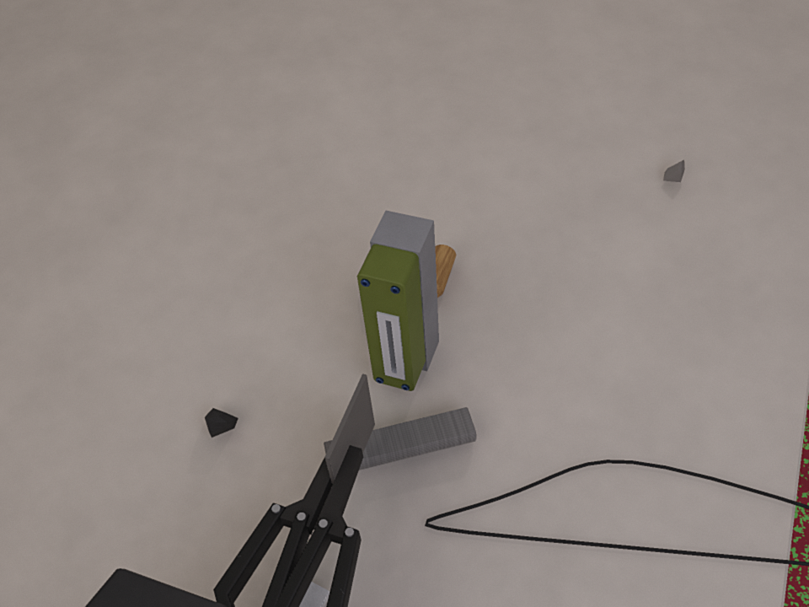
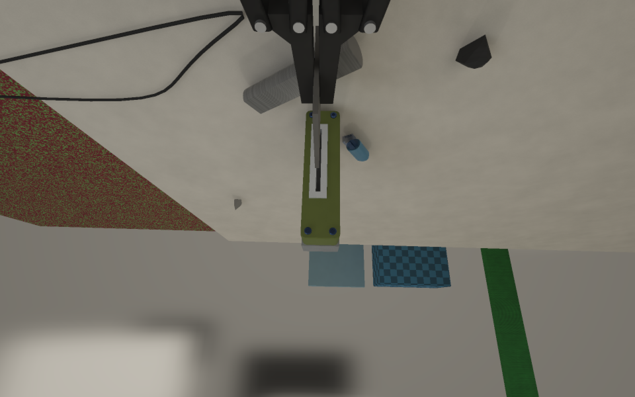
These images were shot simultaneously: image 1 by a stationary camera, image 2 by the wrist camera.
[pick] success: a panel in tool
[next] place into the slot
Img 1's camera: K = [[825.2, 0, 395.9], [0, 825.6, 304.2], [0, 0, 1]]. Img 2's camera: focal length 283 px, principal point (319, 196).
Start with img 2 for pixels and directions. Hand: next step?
It's lined up and straight, so push it straight in.
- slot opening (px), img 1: (391, 348)
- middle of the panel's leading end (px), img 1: (369, 400)
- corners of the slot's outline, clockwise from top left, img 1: (385, 320), (390, 321), (397, 373), (391, 372)
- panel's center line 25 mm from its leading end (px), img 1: (353, 435)
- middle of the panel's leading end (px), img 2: (318, 131)
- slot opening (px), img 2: (318, 158)
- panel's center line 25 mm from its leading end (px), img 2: (317, 107)
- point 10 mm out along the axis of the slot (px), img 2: (318, 152)
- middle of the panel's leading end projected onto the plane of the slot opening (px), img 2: (318, 158)
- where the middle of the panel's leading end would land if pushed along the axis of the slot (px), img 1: (391, 348)
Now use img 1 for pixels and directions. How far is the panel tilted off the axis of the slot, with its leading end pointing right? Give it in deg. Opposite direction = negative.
0.1
